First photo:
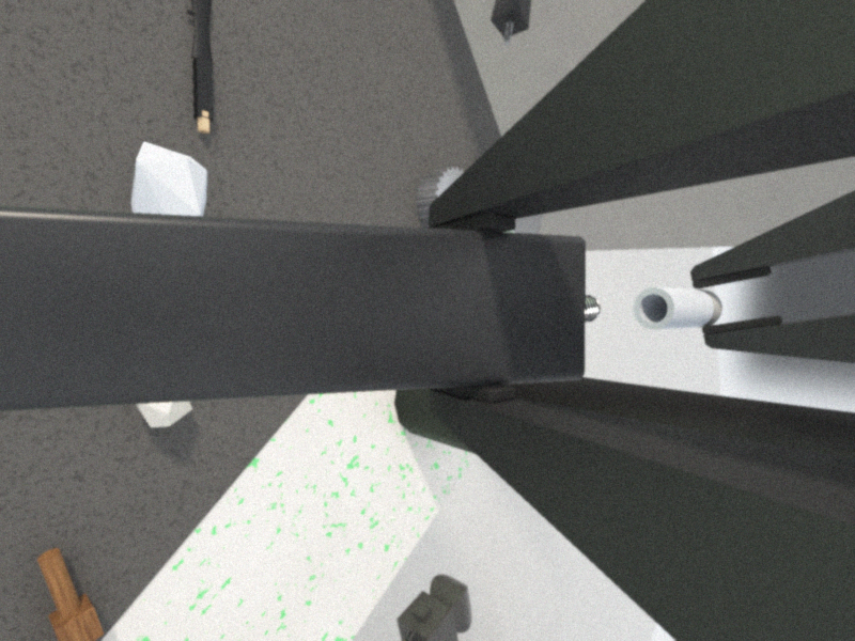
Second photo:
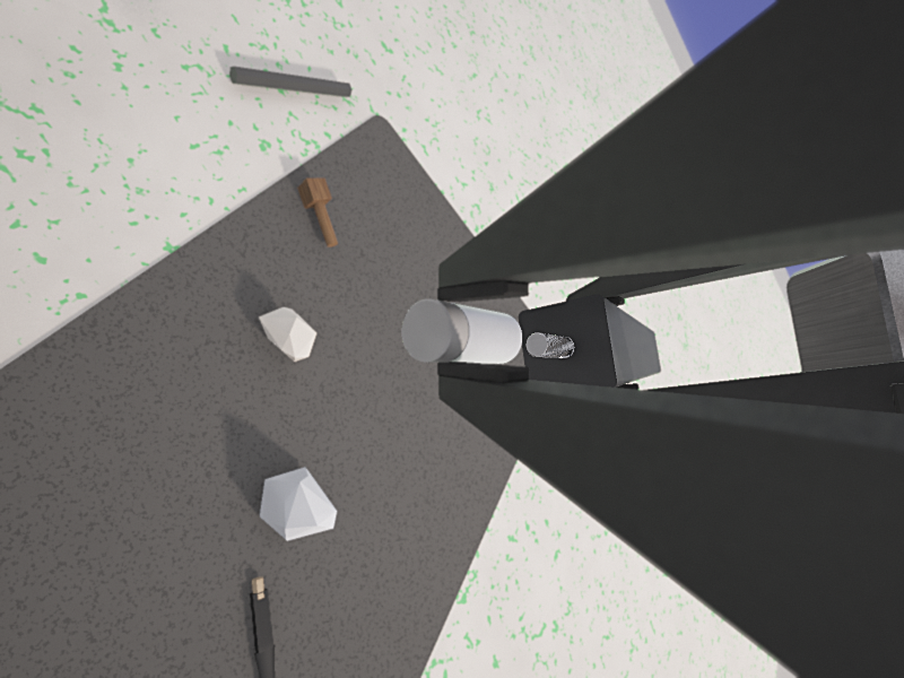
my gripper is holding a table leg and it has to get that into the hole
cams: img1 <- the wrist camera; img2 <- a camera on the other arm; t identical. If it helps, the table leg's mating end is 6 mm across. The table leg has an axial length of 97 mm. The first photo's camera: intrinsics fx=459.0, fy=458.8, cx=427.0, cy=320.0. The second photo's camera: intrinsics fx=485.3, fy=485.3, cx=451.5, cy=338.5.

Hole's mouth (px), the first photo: [653, 308]
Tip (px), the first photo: [589, 308]
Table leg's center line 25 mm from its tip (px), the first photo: [505, 308]
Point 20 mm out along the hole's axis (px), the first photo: [602, 308]
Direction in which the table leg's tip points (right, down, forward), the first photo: [0.82, -0.02, 0.57]
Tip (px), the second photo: [536, 344]
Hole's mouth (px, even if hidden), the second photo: [499, 338]
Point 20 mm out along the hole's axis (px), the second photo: [540, 342]
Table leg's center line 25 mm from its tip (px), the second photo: [573, 348]
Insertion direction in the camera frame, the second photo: [-0.56, -0.05, -0.83]
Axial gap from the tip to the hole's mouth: 22.1 mm
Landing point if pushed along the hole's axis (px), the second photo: [491, 340]
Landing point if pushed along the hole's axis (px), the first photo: [645, 308]
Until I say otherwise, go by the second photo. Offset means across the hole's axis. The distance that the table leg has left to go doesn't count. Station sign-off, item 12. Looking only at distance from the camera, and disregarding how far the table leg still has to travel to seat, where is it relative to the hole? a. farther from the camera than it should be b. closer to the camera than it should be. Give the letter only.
a
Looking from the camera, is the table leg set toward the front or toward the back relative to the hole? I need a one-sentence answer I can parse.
It is set toward the back.
